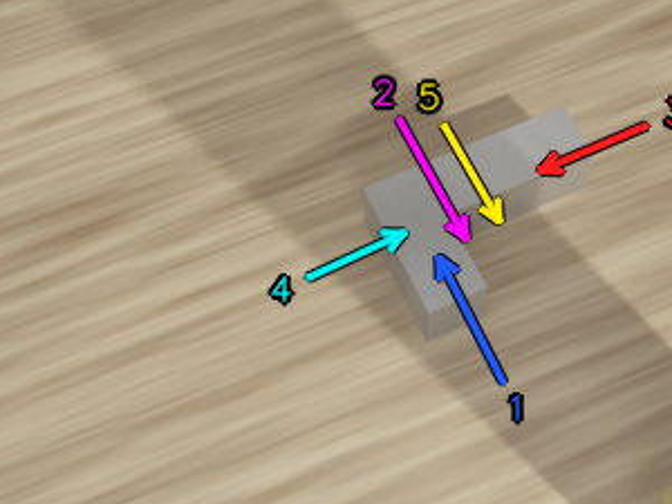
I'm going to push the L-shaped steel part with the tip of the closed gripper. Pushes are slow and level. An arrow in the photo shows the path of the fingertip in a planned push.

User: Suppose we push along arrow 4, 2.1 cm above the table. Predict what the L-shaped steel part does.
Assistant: It slides along with almost no turn.

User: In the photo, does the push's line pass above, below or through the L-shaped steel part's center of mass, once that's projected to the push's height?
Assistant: Through it

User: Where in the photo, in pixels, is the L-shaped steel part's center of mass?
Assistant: [466, 212]

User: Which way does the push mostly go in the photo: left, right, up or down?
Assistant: right

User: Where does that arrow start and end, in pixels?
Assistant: From [309, 277] to [403, 233]
